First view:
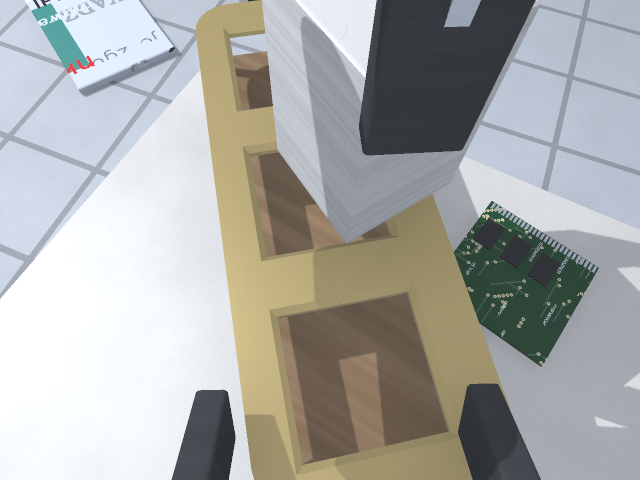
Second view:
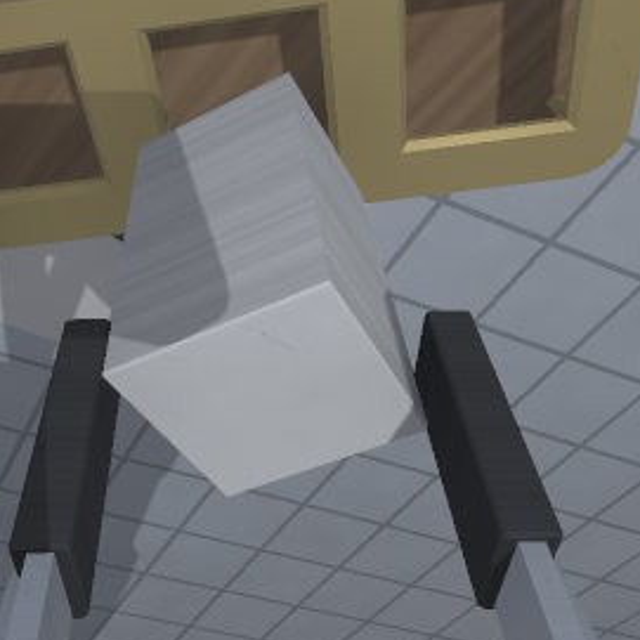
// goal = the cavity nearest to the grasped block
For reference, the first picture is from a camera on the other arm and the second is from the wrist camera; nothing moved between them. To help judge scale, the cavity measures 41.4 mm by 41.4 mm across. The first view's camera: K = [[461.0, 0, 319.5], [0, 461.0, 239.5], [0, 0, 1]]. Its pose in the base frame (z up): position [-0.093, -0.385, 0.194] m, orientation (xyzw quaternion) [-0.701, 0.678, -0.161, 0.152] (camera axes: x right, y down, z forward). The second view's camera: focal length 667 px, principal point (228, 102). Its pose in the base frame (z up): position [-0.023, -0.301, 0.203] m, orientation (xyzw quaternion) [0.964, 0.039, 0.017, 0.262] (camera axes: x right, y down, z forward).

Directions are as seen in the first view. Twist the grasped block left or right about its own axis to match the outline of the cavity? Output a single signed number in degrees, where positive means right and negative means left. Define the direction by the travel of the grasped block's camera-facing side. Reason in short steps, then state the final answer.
Across its tip, its midline runs from (311, 194) to (410, 141)
Matched to the cavity, that would run from (303, 177) to (420, 158)
So it's rolled about 21° right
Final answer: -21
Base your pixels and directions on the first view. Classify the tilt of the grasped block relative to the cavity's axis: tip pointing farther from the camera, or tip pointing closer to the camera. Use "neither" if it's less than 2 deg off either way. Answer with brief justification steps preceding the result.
If it were straight, the grasped block would be seen about 35° from end-on
It's seen about 35° from end-on
Its tail end leans 35 - 35 = 0°
Final answer: neither
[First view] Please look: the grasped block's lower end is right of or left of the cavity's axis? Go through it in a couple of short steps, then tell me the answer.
Tip at (362, 167), cavity at (317, 189)
Gap along the axis ≈ 9.0 mm
Pushed straight in, it lands at (360, 182)
Its miss has a component of 41.7 px right
Scale that way ≈ 2.91 px/mm
Offset = 41.7 / 2.91 = 14.3 mm
Final answer: right
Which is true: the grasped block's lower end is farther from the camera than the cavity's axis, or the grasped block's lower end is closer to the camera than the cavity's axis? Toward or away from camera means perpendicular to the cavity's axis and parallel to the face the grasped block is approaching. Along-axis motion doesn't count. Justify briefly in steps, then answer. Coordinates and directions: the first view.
The first view: tip at (362, 167), cavity at (317, 189)
The second view: tip at (253, 168), cavity at (243, 99)
Let g be the gap along the axis, d the offset away from the first view's camera, and s the offset to the right in the first view
s ≈ 14.3 mm
In the first view it looks 7.6 mm out along the axis: 0.53 g + 0.85 d - 0.07 s = 7.6
In the second view it looks 1.2 mm across the axis (right is positive): 0.97 d - 0.23 s = 1.2
Solving: g = 8.8 mm, d = 4.6 mm
Final answer: farther
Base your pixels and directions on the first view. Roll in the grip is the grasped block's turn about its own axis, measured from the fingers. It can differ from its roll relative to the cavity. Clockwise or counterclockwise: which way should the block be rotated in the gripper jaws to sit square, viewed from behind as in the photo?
Clockwise
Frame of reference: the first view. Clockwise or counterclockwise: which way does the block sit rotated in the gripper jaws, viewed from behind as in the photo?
Counterclockwise
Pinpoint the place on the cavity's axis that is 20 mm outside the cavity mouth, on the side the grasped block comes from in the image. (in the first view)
(318, 154)
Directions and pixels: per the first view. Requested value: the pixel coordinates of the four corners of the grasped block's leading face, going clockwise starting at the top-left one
(280, 151), (376, 103), (447, 183), (346, 242)
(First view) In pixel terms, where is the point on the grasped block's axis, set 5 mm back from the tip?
(364, 158)
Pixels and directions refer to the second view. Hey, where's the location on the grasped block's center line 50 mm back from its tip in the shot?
(265, 328)
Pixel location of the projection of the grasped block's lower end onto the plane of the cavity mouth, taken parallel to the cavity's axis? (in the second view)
(251, 148)
